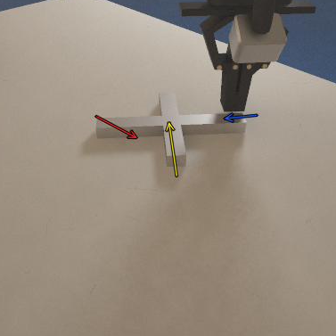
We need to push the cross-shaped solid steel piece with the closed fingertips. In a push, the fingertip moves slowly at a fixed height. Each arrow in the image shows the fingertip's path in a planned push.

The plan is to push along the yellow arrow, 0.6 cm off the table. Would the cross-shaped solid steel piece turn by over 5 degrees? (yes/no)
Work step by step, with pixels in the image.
The push goes from (176, 176) to (169, 123).
In the image, it goes mostly up.
The center of mass is at (171, 125).
The push's line passes through the center of mass.
Pushing up, through the center of mass, slides it with almost no turn.
Answer: no
